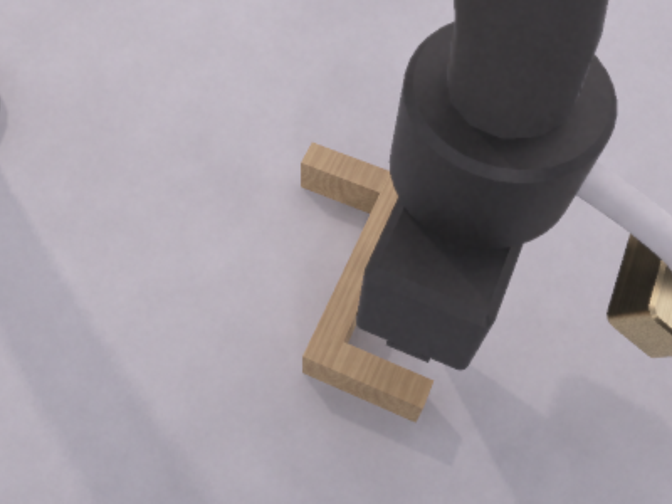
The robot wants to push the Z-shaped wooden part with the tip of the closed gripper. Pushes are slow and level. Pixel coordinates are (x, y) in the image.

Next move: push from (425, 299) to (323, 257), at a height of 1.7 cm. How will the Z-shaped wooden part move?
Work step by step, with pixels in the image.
In the image, it goes mostly left.
The center of mass is at (361, 274).
The push's line passes through the center of mass.
Pushing left, through the center of mass, slides it with almost no turn.
Answer: It slides along with almost no turn.
